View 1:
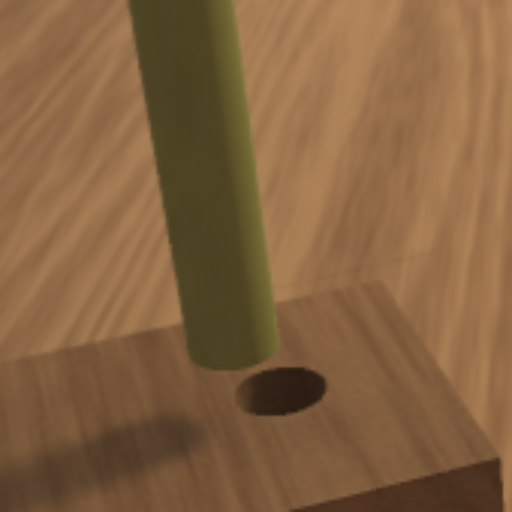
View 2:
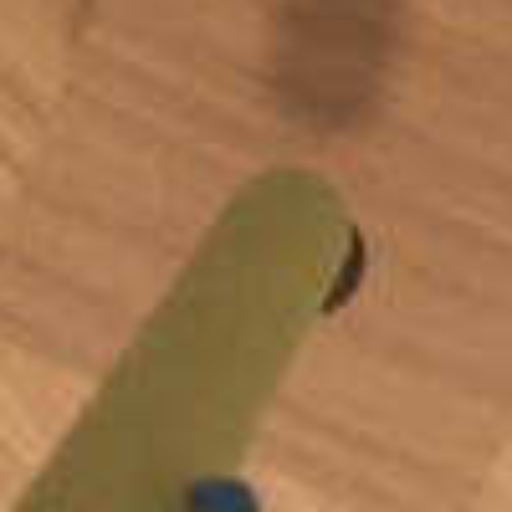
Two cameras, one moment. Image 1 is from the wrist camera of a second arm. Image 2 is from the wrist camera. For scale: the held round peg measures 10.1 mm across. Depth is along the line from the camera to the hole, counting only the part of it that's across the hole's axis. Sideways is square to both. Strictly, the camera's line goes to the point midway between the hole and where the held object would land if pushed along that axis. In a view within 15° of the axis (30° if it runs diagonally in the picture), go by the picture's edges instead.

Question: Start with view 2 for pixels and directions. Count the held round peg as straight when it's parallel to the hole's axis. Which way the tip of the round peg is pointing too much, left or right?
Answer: It points too much to the right.
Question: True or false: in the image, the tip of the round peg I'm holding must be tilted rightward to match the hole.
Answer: False
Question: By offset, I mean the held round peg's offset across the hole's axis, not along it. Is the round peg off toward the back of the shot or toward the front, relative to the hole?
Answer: Toward the front
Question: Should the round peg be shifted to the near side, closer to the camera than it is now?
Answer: No
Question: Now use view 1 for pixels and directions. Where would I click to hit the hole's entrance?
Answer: (280, 390)
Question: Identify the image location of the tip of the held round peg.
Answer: (233, 346)
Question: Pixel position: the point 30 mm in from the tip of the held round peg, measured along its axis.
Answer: (194, 90)
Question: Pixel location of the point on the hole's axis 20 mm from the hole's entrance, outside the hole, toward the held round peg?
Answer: (255, 234)
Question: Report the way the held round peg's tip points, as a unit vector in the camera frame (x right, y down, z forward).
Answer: [0.04, 0.83, 0.55]
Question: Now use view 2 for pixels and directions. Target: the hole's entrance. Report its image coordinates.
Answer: (299, 255)
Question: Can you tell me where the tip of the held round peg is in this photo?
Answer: (287, 228)
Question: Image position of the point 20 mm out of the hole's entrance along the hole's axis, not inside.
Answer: (262, 341)
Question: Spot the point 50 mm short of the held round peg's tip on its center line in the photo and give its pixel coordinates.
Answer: (132, 490)
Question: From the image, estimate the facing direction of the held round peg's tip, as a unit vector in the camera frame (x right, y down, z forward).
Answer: [0.27, -0.24, 0.93]
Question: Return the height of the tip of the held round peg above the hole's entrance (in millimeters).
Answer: 8.1 mm
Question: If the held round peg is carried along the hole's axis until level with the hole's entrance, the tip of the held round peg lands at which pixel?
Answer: (301, 198)
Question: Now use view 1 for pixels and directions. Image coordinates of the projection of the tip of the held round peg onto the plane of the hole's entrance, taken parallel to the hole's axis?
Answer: (244, 407)
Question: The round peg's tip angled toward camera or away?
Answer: away
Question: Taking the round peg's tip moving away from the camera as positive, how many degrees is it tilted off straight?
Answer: 2°
